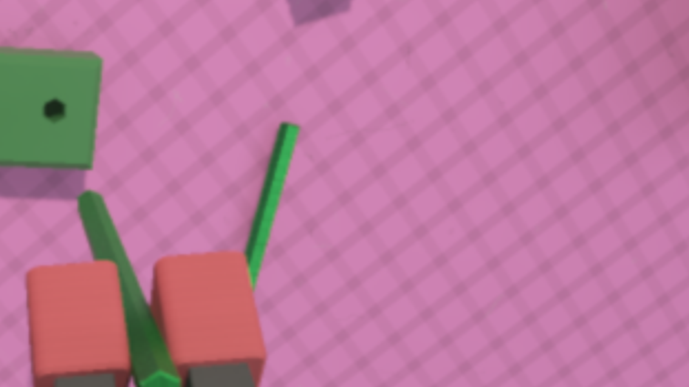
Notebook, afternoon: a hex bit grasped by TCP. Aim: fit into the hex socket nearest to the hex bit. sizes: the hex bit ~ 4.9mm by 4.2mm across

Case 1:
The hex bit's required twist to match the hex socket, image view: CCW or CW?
CW
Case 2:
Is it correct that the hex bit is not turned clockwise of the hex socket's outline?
Yes
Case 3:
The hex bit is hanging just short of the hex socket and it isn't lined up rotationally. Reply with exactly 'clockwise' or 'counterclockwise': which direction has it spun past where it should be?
counterclockwise
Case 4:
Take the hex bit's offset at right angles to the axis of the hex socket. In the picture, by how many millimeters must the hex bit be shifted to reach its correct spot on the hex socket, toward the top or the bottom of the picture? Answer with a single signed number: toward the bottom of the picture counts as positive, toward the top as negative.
-6.9 mm
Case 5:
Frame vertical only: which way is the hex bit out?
Toward the bottom
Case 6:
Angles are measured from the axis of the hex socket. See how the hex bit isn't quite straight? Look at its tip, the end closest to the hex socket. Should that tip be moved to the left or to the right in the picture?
Left
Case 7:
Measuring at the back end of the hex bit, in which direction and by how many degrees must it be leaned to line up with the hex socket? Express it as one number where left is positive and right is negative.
-5.2°
